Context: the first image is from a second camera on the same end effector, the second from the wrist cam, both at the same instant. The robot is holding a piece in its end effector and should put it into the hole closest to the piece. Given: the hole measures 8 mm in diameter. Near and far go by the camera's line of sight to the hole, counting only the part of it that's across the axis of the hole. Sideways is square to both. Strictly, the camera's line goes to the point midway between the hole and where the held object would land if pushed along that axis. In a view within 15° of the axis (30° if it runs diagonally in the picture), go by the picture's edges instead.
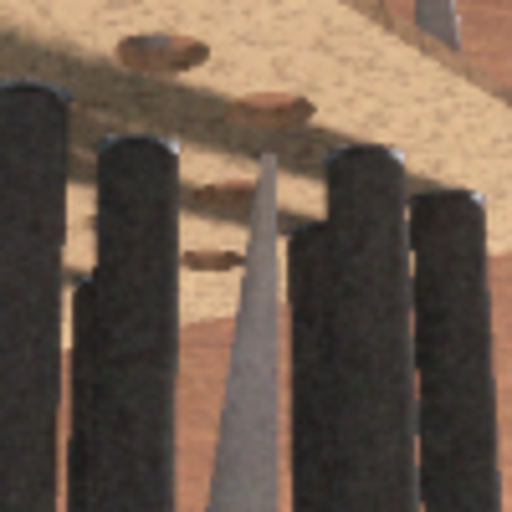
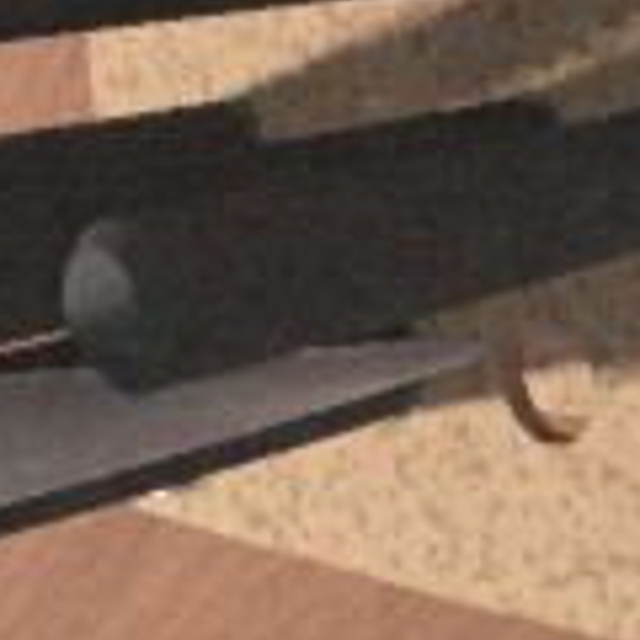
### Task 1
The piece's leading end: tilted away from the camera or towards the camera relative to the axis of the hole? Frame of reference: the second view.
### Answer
away
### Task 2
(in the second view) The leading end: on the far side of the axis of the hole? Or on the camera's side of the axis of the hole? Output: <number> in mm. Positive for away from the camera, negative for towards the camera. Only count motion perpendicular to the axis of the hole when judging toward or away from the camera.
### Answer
2.5
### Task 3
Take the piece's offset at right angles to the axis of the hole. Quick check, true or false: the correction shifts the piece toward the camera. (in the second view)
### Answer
True
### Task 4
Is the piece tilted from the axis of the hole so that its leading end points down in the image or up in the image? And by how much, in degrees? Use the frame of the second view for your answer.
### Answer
down, 4°
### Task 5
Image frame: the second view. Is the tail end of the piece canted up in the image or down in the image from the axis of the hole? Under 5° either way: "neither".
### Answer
neither
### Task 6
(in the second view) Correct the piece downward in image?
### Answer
Yes
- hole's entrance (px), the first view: [270, 110]
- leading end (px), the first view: [268, 157]
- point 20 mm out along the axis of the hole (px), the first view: [273, 333]
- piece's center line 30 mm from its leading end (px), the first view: [243, 493]
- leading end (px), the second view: [477, 346]
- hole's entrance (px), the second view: [547, 385]
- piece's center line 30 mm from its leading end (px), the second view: [96, 421]
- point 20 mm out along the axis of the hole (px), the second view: [312, 466]
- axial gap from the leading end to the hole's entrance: 2.5 mm
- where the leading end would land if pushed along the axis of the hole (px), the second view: [503, 337]
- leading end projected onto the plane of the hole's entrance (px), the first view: [268, 130]
